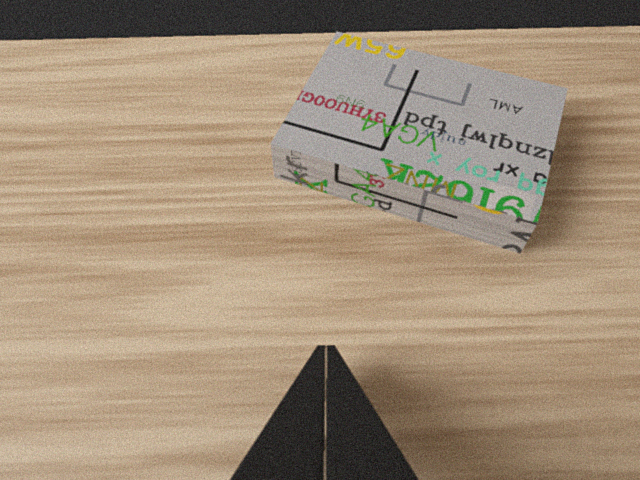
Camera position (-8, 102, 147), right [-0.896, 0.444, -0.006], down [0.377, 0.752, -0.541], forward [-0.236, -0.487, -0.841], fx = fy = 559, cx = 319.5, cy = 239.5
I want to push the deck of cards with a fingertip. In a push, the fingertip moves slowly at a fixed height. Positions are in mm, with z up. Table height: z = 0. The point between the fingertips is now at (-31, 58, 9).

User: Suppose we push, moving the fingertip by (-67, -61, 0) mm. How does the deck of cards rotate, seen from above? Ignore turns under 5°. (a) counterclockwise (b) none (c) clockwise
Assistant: b

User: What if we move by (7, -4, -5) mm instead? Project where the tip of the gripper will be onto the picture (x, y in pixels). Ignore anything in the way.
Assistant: (295, 370)

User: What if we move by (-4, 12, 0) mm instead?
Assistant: (360, 400)

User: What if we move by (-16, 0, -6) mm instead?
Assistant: (378, 349)

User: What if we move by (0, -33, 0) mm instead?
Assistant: (273, 266)
